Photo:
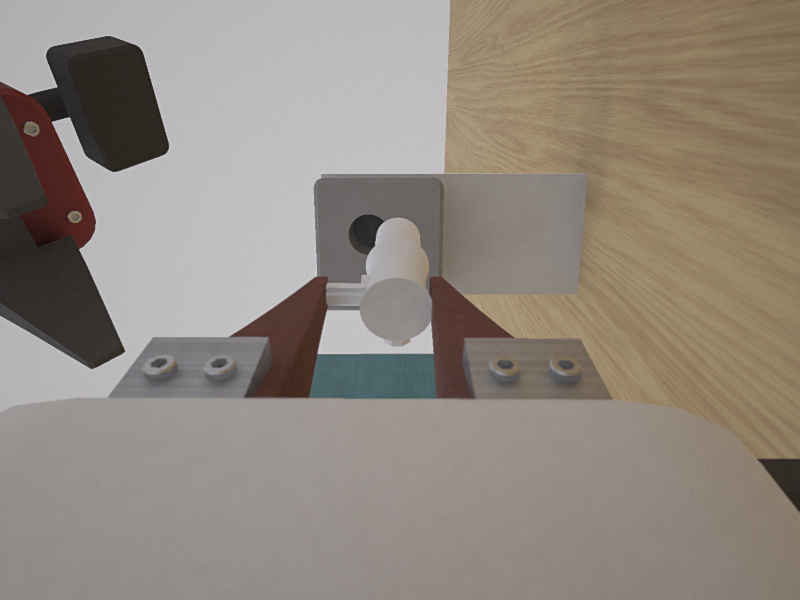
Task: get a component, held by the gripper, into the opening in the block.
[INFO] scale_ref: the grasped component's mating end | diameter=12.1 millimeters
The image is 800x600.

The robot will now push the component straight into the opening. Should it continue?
No. Tilt the component's back end 16° toward the top of the picture, pivoting on its tip. Move the component 9 mm to the left and 2 mm toward the bottom of the picture. Then slide it straight in.
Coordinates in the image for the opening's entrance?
(368,234)
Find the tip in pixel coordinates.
(398,237)
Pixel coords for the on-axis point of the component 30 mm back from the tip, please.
(397,289)
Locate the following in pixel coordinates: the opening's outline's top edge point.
(368,214)
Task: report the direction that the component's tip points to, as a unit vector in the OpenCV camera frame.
[0.01, -0.50, 0.87]
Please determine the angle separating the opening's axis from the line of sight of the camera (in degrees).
8°
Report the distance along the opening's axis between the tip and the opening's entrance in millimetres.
Unclear from nearly end-on: probably 10 to 28 mm. A side view would settle it.
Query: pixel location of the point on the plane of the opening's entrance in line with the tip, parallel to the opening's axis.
(397,228)
